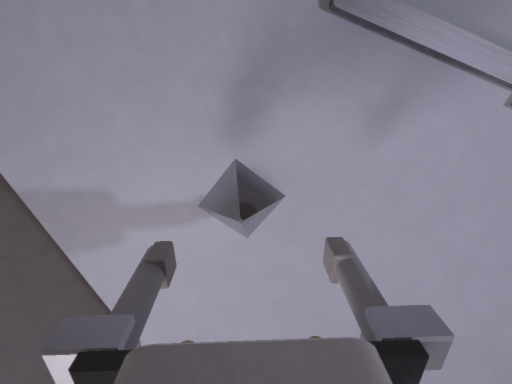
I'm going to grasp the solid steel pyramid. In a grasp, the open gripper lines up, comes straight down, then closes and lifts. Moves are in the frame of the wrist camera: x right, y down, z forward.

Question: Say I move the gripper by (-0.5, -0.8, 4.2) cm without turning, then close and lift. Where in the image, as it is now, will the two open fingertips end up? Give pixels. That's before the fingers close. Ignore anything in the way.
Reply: (186, 227) and (299, 224)

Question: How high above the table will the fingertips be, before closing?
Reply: 3.4 cm

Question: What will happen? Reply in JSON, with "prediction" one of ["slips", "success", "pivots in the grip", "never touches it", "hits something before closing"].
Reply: {"prediction": "never touches it"}
